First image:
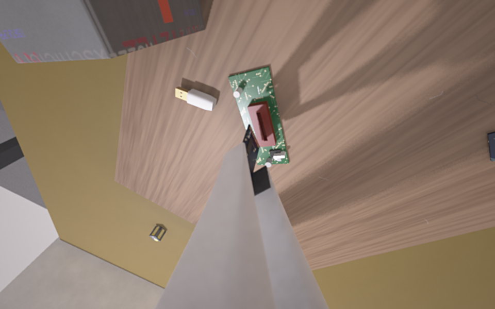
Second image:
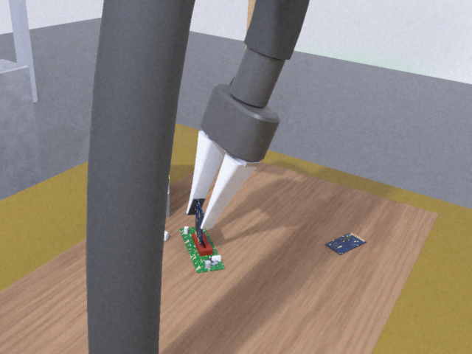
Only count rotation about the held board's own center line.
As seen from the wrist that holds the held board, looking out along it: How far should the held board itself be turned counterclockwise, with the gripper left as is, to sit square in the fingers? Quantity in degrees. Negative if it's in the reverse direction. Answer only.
17
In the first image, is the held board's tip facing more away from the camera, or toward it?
away
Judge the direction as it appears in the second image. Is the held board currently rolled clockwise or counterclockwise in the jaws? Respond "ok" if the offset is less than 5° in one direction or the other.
clockwise
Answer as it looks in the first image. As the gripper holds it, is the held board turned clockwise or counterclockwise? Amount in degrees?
17° clockwise
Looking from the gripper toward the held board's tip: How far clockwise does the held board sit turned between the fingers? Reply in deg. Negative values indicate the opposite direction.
17
